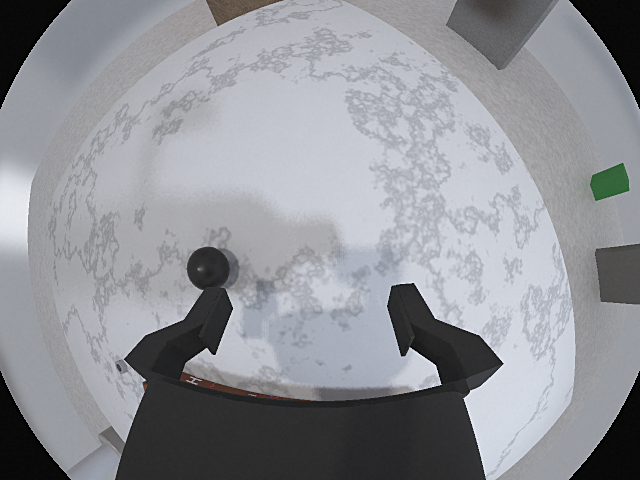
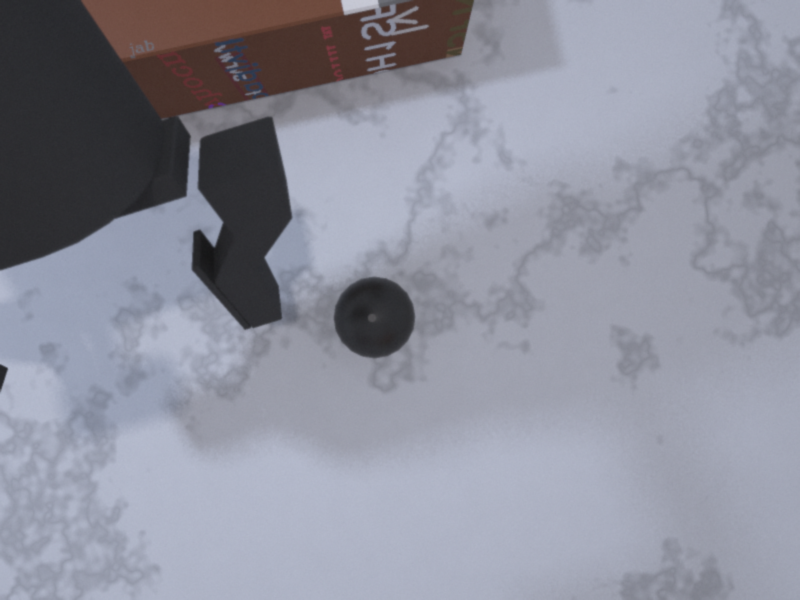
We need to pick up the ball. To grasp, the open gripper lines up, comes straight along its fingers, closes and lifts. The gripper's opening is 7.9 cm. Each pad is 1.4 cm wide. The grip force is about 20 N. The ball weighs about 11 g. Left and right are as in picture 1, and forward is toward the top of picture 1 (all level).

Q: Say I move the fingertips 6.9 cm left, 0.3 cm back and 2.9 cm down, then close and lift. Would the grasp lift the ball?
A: No
